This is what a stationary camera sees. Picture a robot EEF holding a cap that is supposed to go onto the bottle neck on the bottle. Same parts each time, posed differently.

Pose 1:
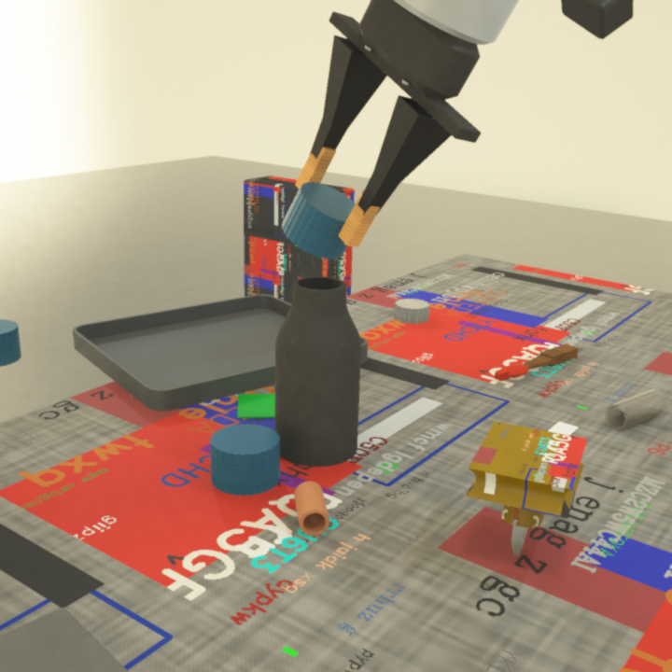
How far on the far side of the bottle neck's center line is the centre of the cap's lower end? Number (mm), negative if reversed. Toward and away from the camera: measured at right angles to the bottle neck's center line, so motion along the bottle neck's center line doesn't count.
5.8
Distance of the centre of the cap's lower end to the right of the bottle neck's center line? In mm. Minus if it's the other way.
-4.3
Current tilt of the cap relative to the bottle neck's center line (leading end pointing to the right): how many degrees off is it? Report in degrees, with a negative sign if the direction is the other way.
-24
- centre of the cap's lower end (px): (313, 238)
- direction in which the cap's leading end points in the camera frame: [-0.44, 0.74, 0.50]
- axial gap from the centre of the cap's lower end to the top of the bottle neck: 24.4 mm

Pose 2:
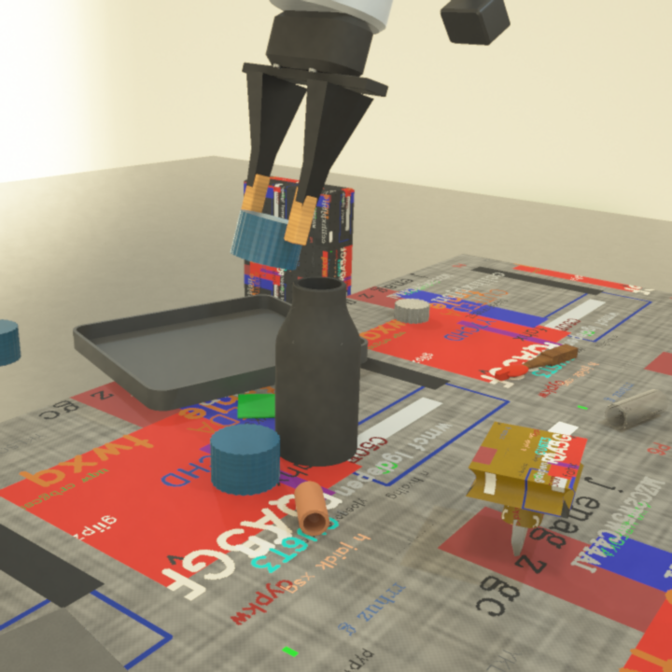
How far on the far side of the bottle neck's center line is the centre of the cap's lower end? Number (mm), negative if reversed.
7.6
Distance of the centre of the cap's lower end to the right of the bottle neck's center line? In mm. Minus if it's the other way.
-32.2
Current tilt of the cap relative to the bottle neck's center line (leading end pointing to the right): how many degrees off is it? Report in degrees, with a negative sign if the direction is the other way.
-14
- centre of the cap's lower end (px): (263, 260)
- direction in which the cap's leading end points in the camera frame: [-0.26, 0.95, 0.18]
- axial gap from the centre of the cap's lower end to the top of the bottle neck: 10.7 mm

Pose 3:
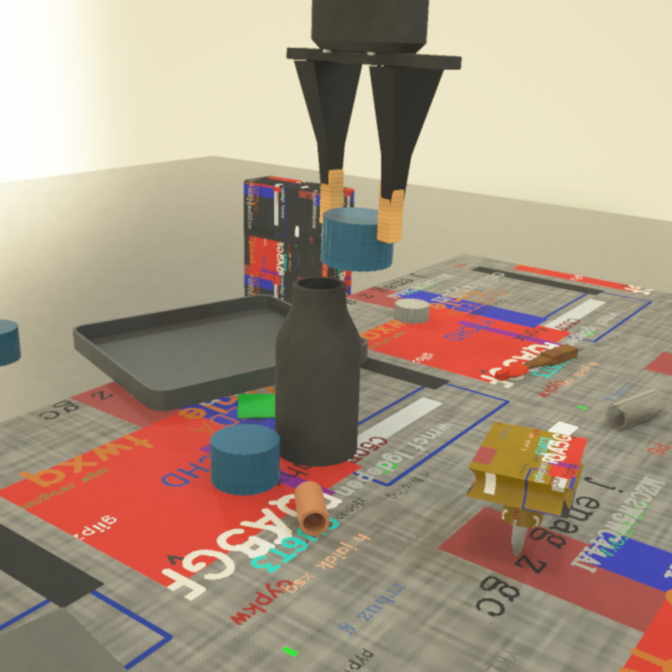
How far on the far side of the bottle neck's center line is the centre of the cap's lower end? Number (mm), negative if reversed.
-22.9
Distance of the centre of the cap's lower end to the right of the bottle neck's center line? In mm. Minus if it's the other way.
19.7
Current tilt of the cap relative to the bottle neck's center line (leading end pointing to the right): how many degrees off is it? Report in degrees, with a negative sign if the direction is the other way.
-1
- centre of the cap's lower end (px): (356, 261)
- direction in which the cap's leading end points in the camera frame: [-0.05, 0.93, 0.37]
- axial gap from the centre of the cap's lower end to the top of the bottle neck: 19.4 mm

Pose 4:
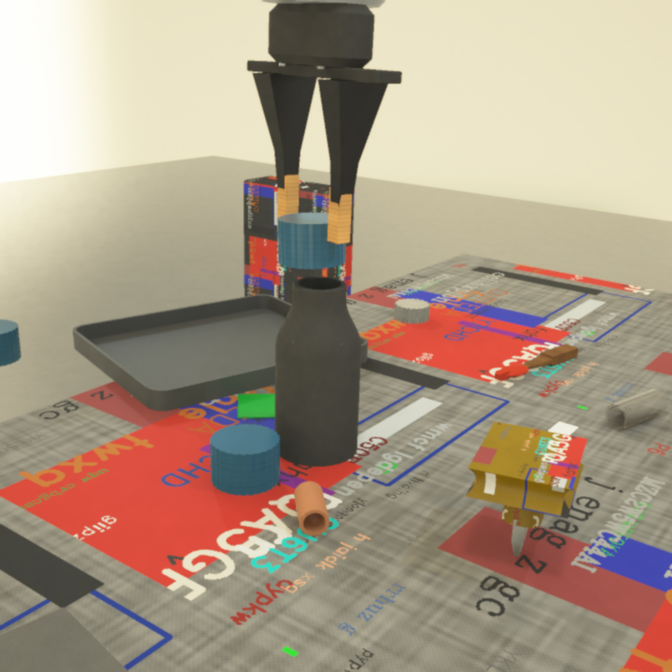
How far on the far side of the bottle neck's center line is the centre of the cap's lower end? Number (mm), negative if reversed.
5.8
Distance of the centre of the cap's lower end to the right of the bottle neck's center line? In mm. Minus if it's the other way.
-4.7
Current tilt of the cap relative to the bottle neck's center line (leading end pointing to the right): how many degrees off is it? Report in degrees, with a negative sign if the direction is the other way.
2
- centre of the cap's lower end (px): (312, 261)
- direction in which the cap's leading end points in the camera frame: [0.00, 0.95, 0.31]
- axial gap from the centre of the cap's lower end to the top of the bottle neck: 11.1 mm

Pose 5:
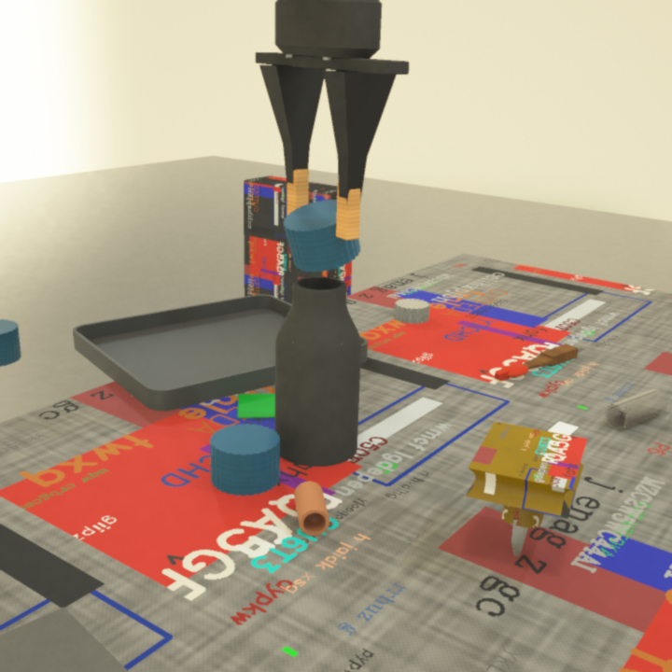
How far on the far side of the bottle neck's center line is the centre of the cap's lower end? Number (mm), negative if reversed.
-1.0
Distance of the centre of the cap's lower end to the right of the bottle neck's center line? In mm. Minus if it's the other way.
3.9
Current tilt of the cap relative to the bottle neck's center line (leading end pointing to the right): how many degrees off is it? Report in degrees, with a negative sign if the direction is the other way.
14
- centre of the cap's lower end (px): (327, 255)
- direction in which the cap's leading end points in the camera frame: [0.21, 0.83, 0.52]
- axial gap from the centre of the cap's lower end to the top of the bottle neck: 16.8 mm

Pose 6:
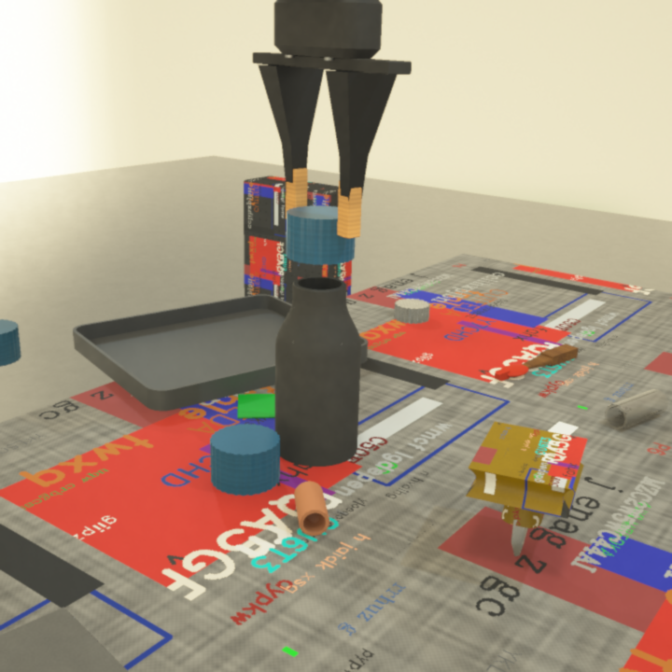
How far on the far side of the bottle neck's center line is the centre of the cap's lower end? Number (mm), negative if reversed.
0.0
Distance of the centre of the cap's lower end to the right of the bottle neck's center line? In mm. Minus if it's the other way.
0.0
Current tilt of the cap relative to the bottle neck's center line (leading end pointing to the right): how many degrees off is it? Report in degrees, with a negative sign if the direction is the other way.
0
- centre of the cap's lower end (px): (320, 256)
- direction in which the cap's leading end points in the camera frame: [-0.03, 0.94, 0.34]
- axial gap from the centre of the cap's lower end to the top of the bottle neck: 15.8 mm

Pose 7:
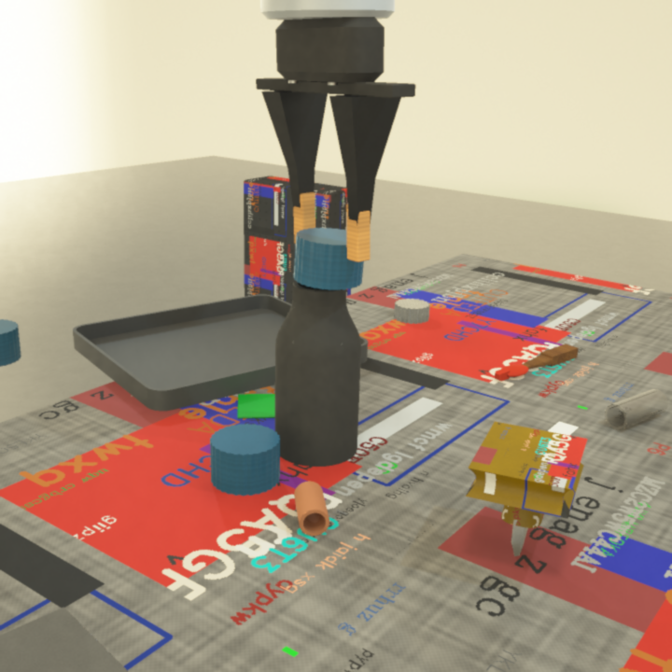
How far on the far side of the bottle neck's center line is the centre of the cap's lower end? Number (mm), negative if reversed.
-6.3
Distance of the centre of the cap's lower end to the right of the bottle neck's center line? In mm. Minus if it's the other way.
4.5
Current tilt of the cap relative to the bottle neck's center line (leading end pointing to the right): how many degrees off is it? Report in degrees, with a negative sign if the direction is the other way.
-3
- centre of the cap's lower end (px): (327, 279)
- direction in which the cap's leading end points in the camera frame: [-0.08, 0.93, 0.35]
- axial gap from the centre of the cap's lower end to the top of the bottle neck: 4.2 mm

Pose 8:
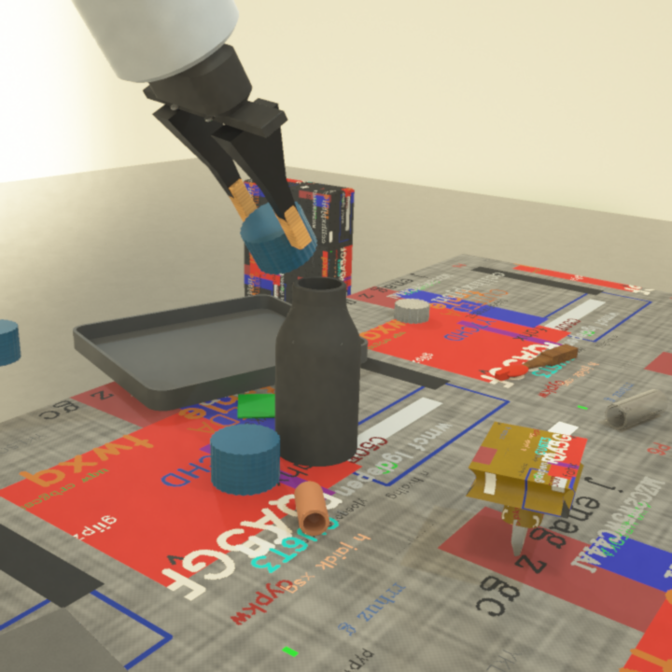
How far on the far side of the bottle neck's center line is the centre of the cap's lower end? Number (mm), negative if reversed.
28.3
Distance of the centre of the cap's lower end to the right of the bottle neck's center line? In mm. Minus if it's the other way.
-19.1
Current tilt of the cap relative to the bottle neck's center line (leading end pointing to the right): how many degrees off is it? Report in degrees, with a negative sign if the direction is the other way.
23
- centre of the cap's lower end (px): (287, 252)
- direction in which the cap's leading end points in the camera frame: [0.34, 0.67, 0.66]
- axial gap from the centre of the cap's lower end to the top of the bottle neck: 10.5 mm
